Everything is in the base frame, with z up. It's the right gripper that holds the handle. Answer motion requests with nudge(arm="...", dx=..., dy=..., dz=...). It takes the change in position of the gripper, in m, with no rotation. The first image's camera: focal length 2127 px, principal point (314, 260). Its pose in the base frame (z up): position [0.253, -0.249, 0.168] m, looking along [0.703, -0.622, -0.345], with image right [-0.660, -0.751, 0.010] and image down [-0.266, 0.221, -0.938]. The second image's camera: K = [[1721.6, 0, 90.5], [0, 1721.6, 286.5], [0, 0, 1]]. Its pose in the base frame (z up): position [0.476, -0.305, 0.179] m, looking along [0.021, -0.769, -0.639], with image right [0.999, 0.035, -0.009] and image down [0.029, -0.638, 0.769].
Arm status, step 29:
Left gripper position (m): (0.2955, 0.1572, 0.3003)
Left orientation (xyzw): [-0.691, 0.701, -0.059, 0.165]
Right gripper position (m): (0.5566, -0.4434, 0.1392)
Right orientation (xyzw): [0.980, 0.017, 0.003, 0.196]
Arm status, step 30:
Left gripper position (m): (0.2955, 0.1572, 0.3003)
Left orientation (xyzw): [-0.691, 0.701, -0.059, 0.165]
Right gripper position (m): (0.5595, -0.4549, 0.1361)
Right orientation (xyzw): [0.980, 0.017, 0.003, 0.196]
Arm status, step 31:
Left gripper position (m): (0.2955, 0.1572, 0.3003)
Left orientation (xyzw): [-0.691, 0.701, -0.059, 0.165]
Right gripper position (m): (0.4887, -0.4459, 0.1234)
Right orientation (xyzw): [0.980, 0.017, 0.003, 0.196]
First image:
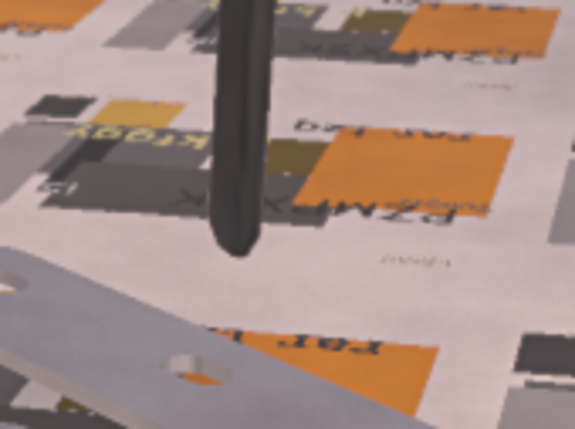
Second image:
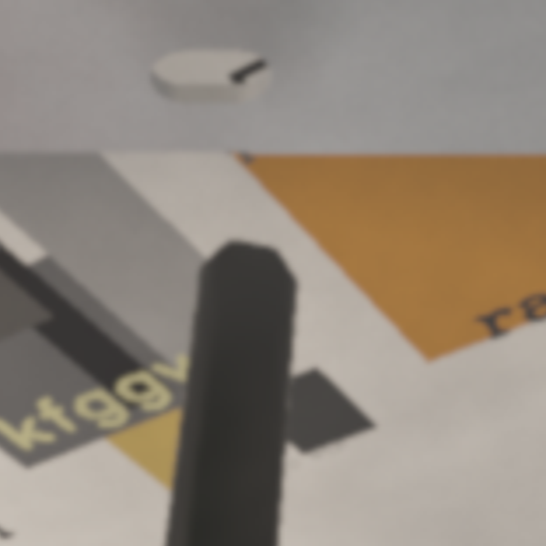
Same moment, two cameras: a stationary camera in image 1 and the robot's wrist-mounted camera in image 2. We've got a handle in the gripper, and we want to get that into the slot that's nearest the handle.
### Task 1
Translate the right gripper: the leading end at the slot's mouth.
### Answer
nudge(arm="right", dx=-0.0048, dy=0.0109, dz=-0.0161)
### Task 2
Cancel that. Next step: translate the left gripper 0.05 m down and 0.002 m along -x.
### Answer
nudge(arm="left", dx=-0.0020, dy=0.0000, dz=-0.0500)
